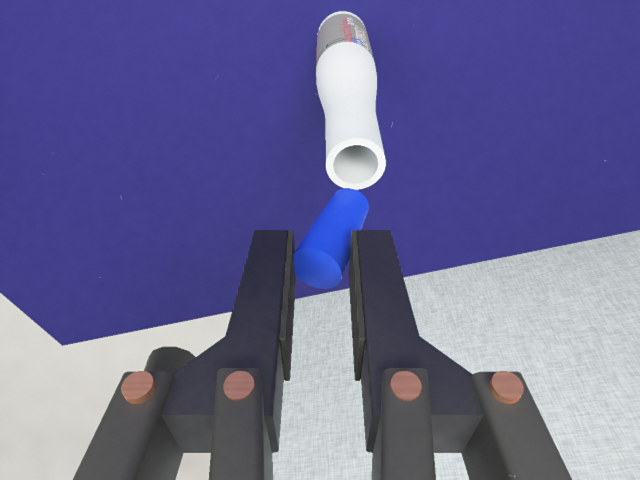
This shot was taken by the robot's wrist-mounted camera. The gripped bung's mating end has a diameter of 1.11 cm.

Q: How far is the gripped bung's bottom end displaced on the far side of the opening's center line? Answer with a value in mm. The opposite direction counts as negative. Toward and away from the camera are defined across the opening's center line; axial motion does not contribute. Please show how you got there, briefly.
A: Leading end at (350, 204), opening at (355, 165)
Gap along the axis ≈ 9.4 mm
Pushed straight in, it lands at (348, 183)
Its miss has a component of 17.7 px away from the camera
Scale that way ≈ 3.13 px/mm
Offset = 17.7 / 3.13 = 5.7 mm
So: 5.7
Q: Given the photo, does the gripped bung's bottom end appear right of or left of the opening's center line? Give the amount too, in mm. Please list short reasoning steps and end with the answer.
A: Leading end at (350, 204), opening at (355, 165)
Gap along the axis ≈ 9.4 mm
Pushed straight in, it lands at (348, 183)
Its miss has a component of 8.6 px left
Scale that way ≈ 3.72 px/mm
Offset = 8.6 / 3.72 = 2.3 mm
So: 2.3 mm left
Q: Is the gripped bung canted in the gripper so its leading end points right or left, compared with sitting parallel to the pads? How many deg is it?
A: 20° right
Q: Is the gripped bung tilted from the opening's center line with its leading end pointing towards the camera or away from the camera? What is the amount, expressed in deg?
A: 3° away
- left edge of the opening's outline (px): (333, 167)
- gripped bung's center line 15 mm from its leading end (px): (331, 239)
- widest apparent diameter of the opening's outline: 45 px
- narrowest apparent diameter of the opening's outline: 38 px
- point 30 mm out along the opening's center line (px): (363, 239)
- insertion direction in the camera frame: [0.00, -0.66, 0.76]
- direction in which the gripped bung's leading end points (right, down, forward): [0.34, -0.61, 0.72]
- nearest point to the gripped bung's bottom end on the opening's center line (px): (357, 185)
